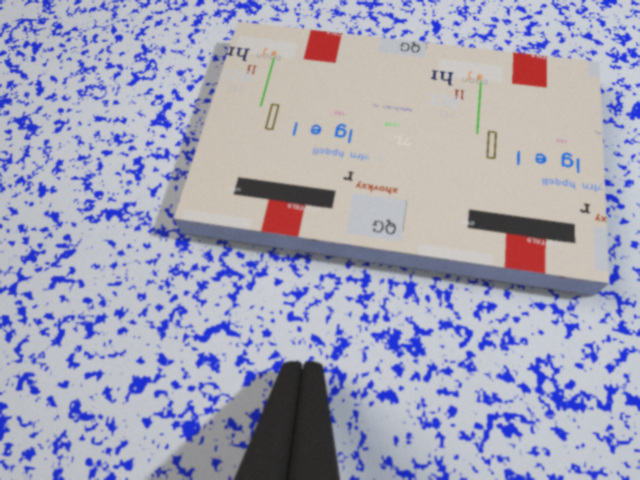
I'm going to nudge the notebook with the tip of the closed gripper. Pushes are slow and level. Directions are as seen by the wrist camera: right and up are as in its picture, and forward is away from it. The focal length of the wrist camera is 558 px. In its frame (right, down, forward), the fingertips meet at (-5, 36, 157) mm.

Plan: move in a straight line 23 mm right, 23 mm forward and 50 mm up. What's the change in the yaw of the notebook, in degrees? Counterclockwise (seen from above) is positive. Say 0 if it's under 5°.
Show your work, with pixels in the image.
The push goes from (302, 368) to (375, 196).
In the image, it goes mostly up.
The center of mass is at (397, 145).
The push's line passes through the center of mass.
Pushing up, through the center of mass, slides it with almost no turn.
Answer: 0
